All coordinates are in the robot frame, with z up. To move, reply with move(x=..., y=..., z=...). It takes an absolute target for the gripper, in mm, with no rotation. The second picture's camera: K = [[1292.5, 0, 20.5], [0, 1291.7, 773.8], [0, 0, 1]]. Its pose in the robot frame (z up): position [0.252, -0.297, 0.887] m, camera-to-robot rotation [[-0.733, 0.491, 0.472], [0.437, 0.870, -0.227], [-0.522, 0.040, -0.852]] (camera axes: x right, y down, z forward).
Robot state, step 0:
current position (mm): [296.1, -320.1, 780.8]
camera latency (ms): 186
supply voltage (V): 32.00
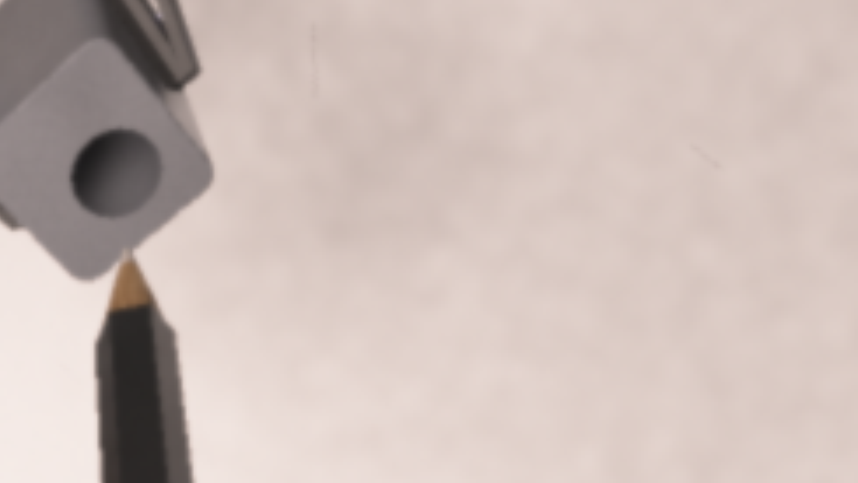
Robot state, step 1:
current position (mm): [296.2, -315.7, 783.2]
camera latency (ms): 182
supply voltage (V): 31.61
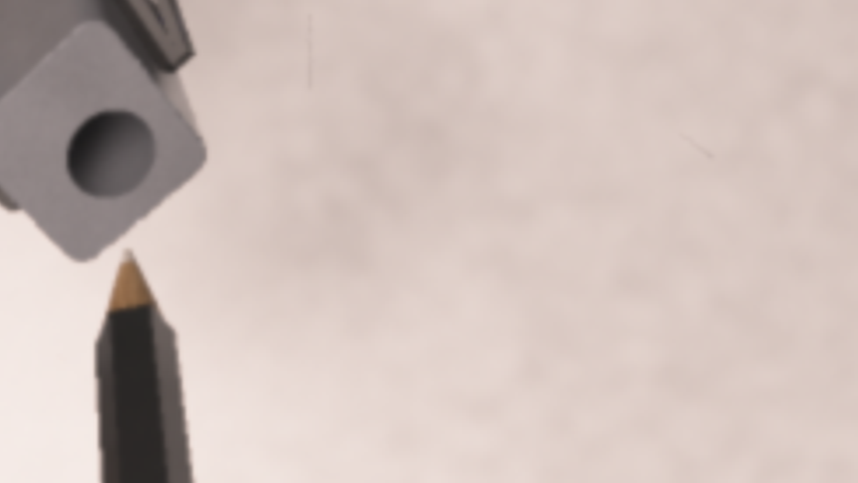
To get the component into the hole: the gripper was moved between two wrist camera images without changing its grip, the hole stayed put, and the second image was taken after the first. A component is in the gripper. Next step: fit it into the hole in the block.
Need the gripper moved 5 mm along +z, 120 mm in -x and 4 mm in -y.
move(x=176.2, y=-319.7, z=788.2)

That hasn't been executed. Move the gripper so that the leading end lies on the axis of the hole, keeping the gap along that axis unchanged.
move(x=293.0, y=-317.5, z=786.7)

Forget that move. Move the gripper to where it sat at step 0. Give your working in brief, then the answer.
Now at [296.2, -315.7, 783.2]
Move by [-0.1, -4.4, -2.4]
x: 296.2 - 0.1 = 296.1
y: -315.7 - 4.4 = -320.1
z: 783.2 - 2.4 = 780.8
Final answer: move(x=296.1, y=-320.1, z=780.8)
